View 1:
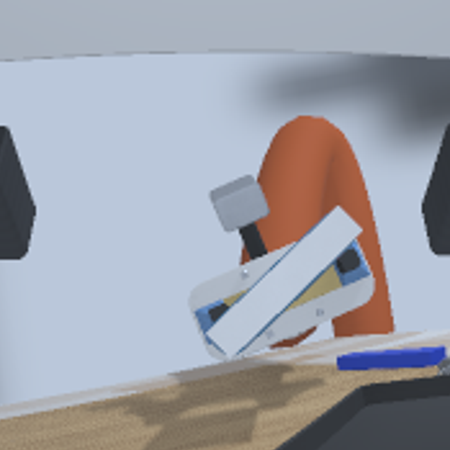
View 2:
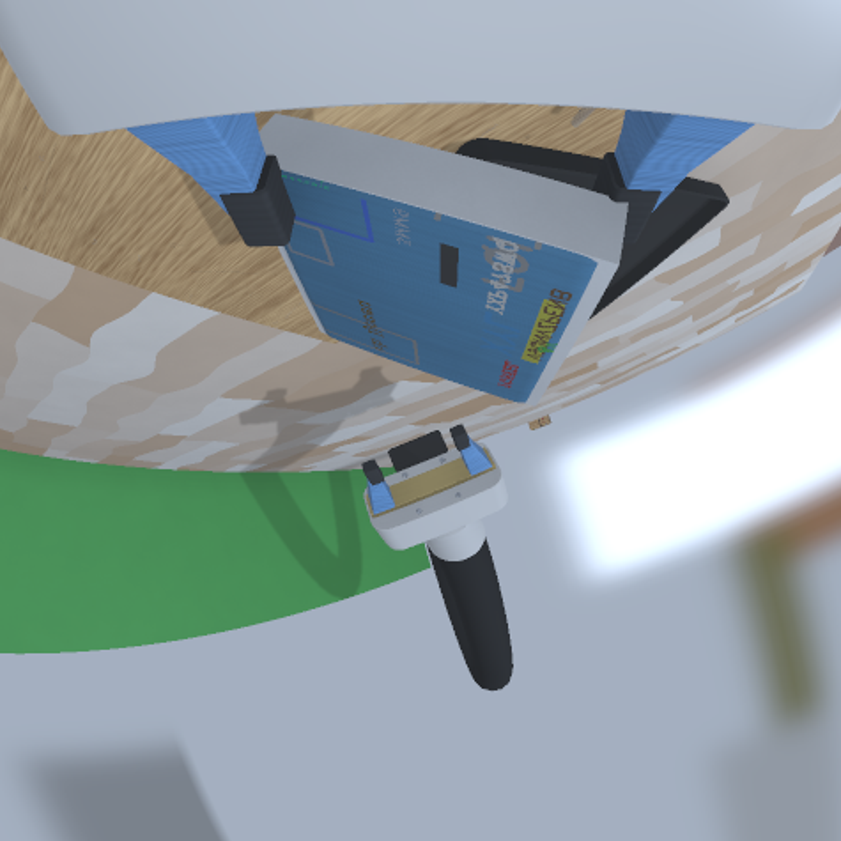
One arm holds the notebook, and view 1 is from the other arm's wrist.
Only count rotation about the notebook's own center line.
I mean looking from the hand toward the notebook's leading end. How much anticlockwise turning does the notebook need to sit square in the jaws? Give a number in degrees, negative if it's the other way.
21

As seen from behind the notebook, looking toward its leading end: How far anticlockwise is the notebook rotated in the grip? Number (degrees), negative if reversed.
-21
